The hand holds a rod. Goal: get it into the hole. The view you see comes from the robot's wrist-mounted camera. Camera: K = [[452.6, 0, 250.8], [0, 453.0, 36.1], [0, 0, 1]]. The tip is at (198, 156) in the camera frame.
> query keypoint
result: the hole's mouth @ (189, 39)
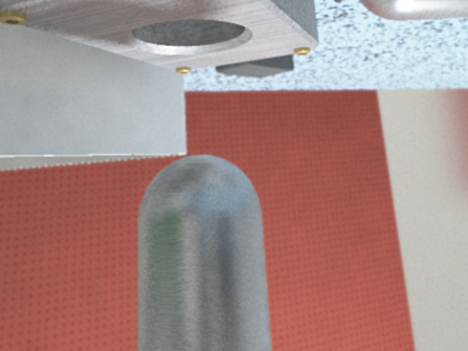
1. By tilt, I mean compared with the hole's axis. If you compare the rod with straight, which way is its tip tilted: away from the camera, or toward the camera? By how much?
Away from the camera, 3 degrees
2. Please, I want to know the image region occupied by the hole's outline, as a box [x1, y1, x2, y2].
[132, 22, 245, 53]
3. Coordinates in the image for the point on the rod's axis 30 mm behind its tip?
(202, 290)
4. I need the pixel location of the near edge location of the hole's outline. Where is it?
(188, 22)
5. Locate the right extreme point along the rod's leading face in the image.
(209, 155)
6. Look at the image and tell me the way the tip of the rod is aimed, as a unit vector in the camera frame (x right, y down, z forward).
[-0.07, -0.95, 0.31]
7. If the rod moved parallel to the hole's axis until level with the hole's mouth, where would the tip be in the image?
(193, 37)
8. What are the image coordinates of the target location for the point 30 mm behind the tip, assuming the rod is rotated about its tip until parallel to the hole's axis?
(203, 289)
